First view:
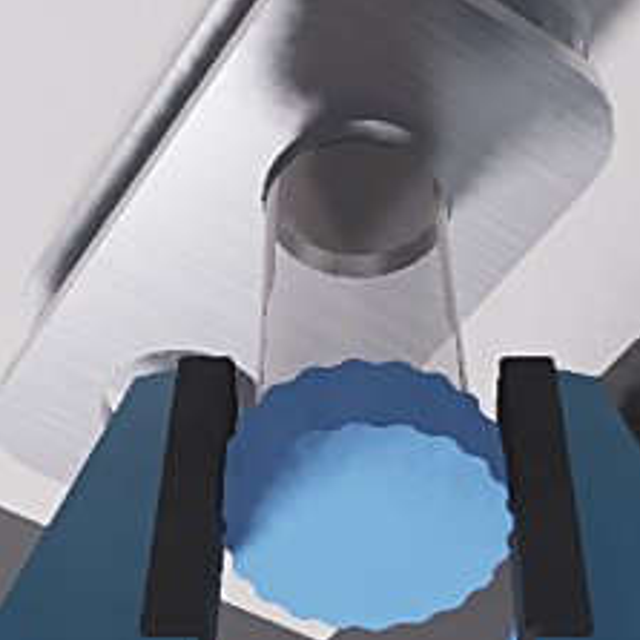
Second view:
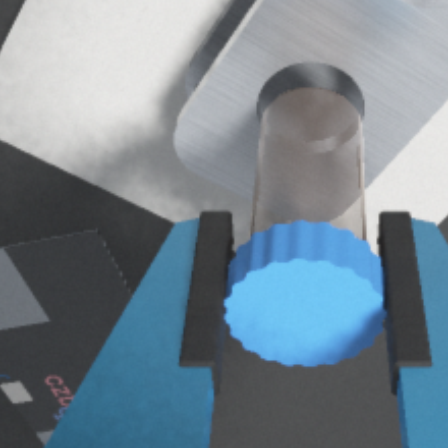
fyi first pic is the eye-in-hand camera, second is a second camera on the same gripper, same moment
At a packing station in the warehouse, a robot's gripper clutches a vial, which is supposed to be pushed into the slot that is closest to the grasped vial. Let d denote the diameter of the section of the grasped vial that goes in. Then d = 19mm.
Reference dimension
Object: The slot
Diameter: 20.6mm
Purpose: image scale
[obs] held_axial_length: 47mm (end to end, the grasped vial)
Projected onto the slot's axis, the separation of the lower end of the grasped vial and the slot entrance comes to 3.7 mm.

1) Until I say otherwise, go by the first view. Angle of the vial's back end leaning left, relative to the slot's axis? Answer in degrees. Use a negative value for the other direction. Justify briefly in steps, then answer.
Leading end at x=355, y=212
30 mm back along its center line: x=362, y=397
If it were straight, that would be at x=353, y=405
The difference has a component of 8.7 px right
At about 11.16 px/mm, that's 8.7 / 11.16 = 0.8 mm
Its back end leans asin(0.8 / 30) = 2° that way, so its leading end points left
Answer: -2

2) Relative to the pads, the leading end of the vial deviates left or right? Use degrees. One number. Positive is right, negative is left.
-2

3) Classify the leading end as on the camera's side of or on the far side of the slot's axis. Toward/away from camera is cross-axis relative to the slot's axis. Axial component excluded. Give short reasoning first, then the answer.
The first view: leading end at x=355, y=212, slot at x=357, y=202
The second view: leading end at x=311, y=127, slot at x=310, y=109
Let g be the gap along the axis, d the offset away from the first view's camera, and s the offset to the right in the first view
s ≈ -0.2 mm
In the first view it looks 1.0 mm out along the axis: 0.57 g + 0.82 d = 1.0
In the second view it looks 3.2 mm out along the axis: 0.55 g - 0.84 d - 0.02 s = 3.2
Solving: g = 3.7 mm, d = -1.4 mm
Answer: camera's side

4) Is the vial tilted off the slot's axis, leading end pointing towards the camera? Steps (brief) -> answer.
If it were straight, the vial would be seen about 35° from end-on
It's seen about 33° from end-on
Its back end leans 35 - 33 = 2° towards the camera, so its leading end points away from the camera
Answer: no

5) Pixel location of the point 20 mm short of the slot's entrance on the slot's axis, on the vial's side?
x=356, y=320

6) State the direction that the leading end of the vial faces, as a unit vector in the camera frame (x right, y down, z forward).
[-0.03, -0.64, 0.77]

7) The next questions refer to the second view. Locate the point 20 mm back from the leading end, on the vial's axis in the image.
x=309, y=196

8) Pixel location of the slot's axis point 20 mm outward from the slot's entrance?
x=311, y=174

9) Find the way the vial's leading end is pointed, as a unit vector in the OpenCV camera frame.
[0.03, -0.68, 0.74]

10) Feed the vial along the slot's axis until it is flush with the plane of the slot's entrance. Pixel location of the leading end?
x=311, y=115

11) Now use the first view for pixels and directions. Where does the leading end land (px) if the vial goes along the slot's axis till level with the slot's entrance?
x=355, y=191

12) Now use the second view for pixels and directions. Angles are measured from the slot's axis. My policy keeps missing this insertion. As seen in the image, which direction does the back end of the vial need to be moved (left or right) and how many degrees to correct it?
Right, 2 degrees

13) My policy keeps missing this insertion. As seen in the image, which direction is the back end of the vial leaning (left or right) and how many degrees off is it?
Left, 2 degrees
